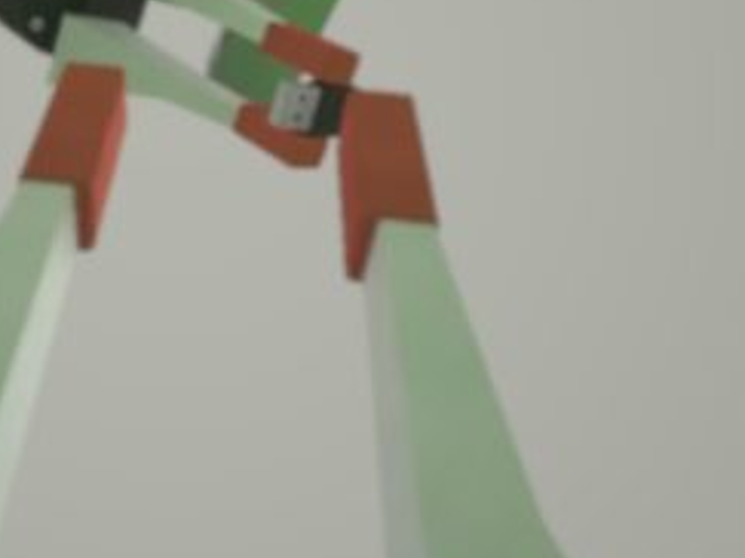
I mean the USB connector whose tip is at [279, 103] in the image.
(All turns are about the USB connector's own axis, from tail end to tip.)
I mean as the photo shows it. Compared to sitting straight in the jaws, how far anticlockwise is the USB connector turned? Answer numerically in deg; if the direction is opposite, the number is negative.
4.2
